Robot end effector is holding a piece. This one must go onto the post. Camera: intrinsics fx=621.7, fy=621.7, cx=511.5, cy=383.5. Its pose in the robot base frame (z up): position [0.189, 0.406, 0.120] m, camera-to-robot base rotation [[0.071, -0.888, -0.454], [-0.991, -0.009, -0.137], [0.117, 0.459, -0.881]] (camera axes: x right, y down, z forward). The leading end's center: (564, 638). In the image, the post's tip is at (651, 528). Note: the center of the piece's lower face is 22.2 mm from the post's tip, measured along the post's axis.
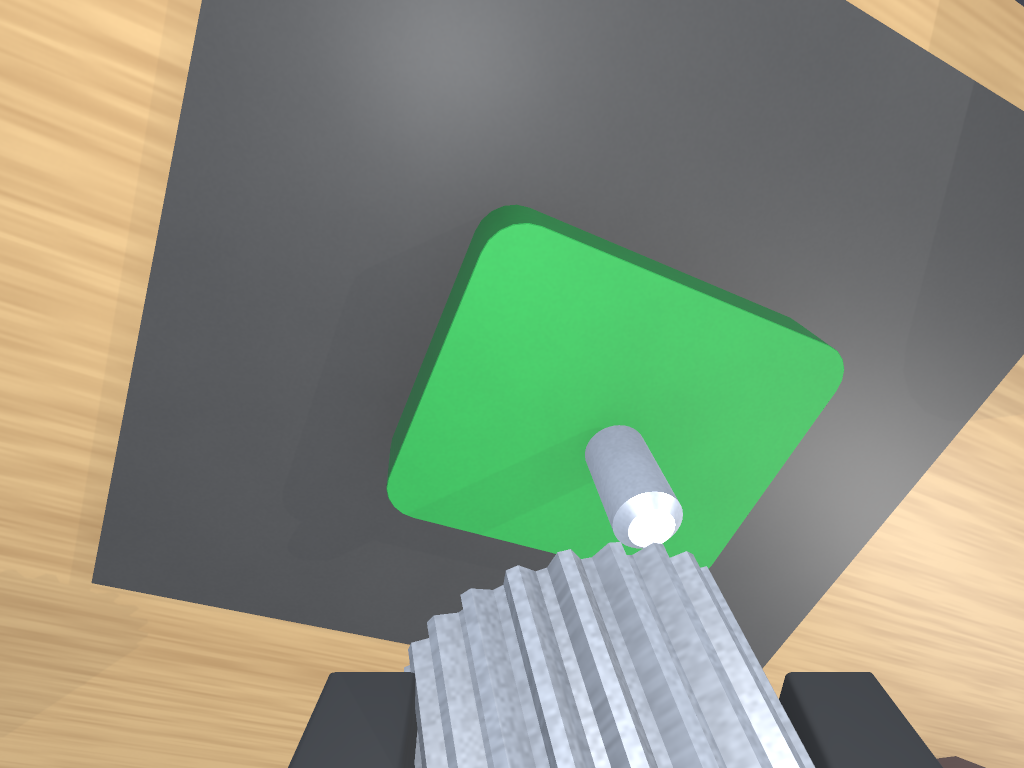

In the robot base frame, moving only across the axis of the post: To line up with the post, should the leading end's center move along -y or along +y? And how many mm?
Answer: -y, 19 mm
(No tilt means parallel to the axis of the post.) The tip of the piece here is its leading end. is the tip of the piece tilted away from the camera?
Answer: no
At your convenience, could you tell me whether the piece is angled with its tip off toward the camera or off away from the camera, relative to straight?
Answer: Toward
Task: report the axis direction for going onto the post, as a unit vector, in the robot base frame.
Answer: [0.00, 0.00, -1.00]
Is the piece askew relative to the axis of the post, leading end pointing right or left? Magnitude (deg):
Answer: left, 2.3°
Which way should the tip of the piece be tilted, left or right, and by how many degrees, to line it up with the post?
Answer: Right, 2.3 degrees
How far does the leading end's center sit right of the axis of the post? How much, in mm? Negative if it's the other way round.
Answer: -17
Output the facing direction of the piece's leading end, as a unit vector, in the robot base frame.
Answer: [0.23, 0.14, -0.96]
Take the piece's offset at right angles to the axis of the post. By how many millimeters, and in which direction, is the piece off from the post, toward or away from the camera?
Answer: 9 mm toward the camera
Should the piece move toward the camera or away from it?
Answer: away
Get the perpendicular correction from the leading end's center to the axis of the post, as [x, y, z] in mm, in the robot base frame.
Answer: [-1.8, -19.1, 0.0]
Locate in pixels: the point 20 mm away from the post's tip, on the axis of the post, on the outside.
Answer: (698, 627)
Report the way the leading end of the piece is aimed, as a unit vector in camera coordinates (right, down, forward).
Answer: [-0.24, -0.65, 0.72]
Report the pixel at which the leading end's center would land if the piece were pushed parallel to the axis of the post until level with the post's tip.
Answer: (537, 522)
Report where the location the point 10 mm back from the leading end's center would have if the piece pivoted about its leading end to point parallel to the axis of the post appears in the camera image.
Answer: (581, 711)
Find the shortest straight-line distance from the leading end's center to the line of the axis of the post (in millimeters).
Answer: 19 mm
